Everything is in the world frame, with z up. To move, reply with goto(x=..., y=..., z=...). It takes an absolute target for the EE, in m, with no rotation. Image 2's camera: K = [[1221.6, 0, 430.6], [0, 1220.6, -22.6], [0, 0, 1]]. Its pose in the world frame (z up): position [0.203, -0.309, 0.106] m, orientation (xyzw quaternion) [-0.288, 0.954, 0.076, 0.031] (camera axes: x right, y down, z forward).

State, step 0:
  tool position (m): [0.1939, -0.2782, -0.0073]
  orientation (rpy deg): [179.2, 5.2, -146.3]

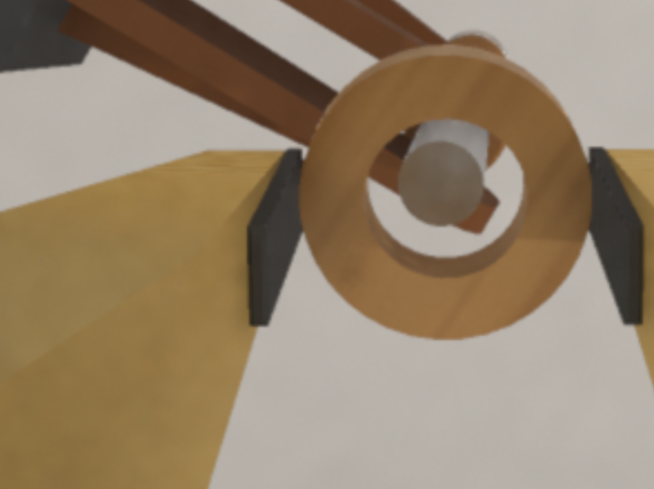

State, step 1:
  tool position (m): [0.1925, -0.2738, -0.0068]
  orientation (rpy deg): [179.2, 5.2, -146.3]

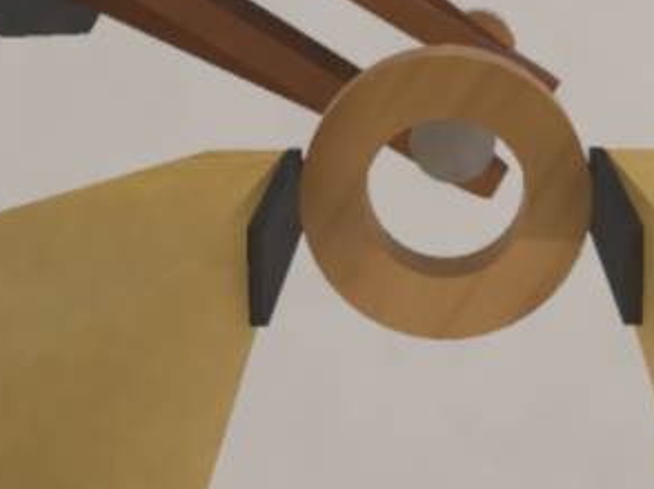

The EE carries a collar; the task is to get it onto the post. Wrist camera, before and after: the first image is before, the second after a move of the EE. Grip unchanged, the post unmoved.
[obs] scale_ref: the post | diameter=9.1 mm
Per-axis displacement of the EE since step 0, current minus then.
[-0.0014, 0.0044, 0.0005]

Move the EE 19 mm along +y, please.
goto(x=0.1925, y=-0.2548, z=-0.0068)
